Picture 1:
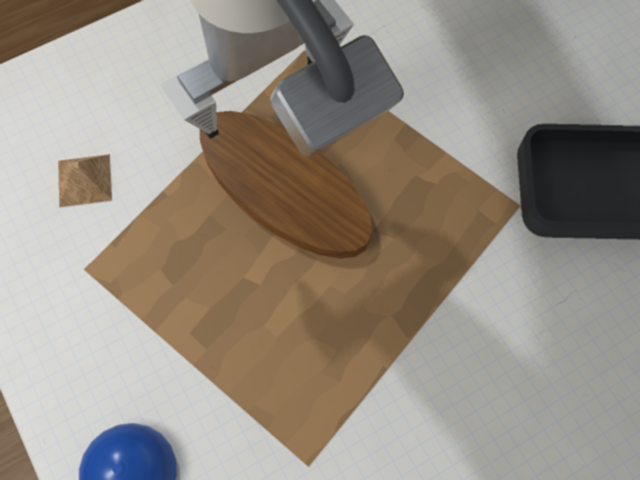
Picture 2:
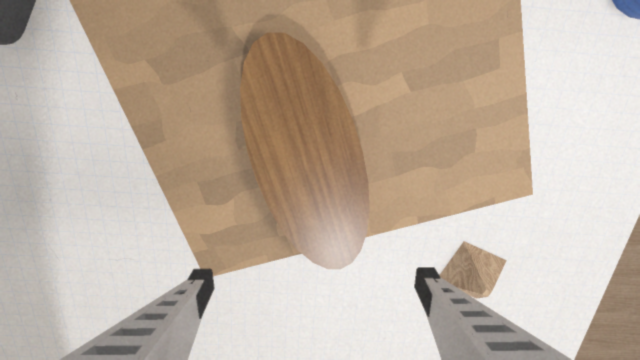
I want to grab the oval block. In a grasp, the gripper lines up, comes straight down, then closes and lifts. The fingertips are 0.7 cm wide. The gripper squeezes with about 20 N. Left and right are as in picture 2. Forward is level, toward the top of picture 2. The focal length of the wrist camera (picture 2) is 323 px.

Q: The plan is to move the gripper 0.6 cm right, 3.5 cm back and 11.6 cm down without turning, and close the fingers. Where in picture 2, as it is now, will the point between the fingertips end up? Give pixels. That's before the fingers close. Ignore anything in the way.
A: (322, 221)

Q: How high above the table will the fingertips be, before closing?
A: 0.7 cm

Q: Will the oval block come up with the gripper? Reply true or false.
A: true
